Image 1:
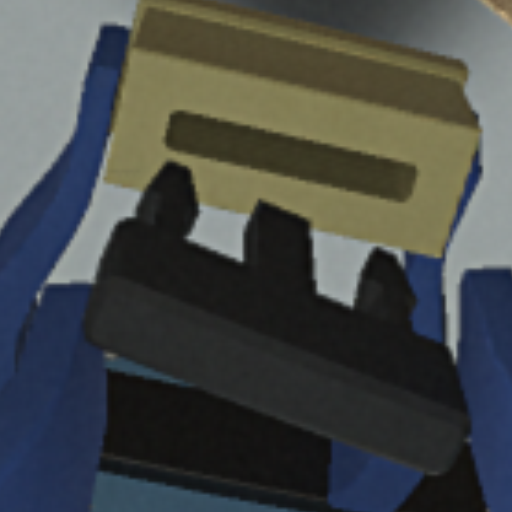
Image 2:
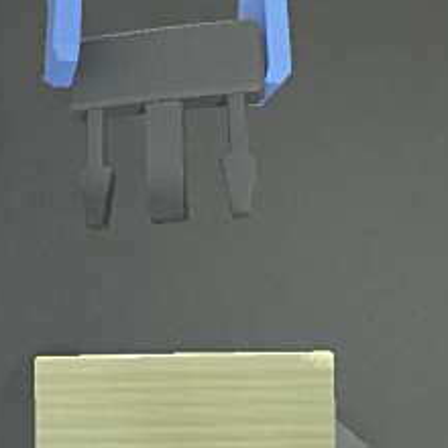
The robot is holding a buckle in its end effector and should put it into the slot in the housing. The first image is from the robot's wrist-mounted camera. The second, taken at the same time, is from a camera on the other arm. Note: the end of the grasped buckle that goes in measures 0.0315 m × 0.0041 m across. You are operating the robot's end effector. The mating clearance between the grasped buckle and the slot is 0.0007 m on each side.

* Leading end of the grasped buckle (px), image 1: [277, 223]
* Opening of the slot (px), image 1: [291, 157]
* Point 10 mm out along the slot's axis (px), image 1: [293, 185]
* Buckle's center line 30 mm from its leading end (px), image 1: [280, 349]
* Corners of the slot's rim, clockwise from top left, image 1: [171, 108], [420, 165], [408, 204], [162, 148]
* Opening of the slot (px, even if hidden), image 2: [184, 358]
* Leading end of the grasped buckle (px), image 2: [167, 220]
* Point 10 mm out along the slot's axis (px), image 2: [182, 298]
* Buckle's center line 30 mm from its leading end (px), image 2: [165, 65]
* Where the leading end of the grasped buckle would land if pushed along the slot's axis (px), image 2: [170, 358]
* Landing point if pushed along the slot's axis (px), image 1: [274, 151]

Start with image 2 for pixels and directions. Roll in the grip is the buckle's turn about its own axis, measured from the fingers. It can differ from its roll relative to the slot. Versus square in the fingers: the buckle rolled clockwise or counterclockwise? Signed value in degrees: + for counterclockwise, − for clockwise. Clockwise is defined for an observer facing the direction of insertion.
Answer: -26.3

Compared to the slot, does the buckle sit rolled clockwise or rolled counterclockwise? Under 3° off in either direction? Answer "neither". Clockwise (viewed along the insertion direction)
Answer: Clockwise

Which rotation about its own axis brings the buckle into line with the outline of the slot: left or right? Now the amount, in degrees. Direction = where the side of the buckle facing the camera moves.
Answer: Right, 10.5°

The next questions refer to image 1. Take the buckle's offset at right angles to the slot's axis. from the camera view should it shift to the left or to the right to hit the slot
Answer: to the right

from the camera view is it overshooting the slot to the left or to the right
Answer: to the left
